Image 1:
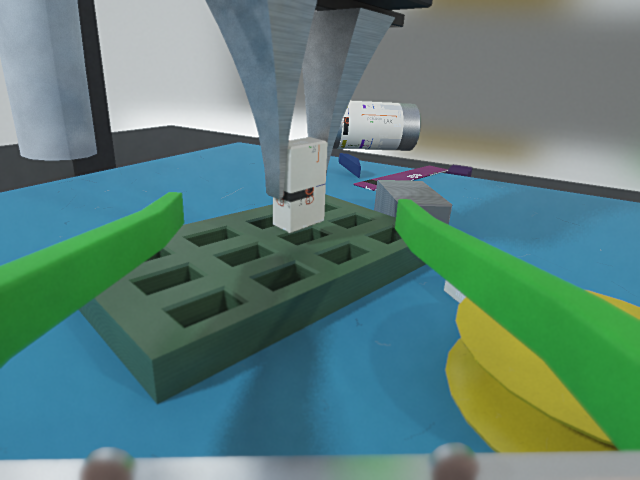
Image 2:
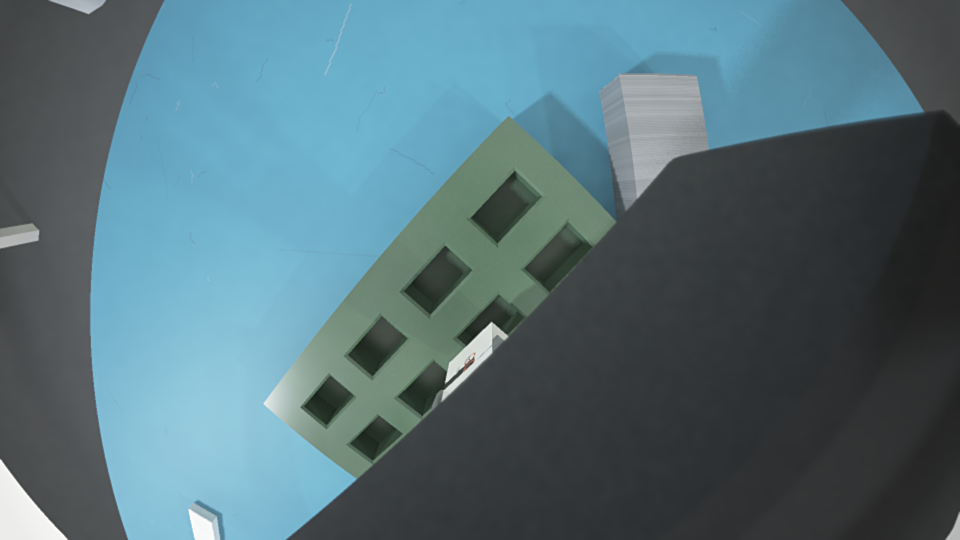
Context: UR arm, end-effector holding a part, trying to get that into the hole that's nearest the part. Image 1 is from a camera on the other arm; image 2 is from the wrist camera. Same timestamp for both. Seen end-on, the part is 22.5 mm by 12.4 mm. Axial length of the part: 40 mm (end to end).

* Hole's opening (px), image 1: (305, 234)
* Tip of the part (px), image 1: (299, 224)
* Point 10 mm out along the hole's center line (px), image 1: (306, 216)
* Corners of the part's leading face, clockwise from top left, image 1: (275, 226), (306, 215), (321, 221), (290, 233)
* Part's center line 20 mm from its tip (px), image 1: (299, 185)
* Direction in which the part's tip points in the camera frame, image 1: [-0.04, 0.90, 0.43]
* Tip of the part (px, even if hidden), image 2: (482, 352)
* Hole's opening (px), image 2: (490, 328)
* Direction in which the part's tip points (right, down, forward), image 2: [0.03, -0.24, 0.97]
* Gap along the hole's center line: 8.0 mm
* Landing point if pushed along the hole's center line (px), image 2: (482, 344)
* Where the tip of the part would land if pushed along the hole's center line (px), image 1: (298, 239)
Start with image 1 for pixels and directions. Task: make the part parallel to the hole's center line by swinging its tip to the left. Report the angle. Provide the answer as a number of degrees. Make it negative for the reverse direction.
+1
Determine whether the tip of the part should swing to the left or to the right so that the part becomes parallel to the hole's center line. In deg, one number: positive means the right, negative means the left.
-1
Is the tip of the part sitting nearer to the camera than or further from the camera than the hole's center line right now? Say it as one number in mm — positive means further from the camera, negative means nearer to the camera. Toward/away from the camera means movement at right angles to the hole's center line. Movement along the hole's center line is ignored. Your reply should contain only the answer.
-6.2
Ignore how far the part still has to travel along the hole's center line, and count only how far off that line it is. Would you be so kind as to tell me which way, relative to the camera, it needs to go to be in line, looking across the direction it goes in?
Away from the camera
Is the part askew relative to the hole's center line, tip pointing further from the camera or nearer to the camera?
Further
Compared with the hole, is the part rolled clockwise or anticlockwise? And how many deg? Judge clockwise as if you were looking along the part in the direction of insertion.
0°
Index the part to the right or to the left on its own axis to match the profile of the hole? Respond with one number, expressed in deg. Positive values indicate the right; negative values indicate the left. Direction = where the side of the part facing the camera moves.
0
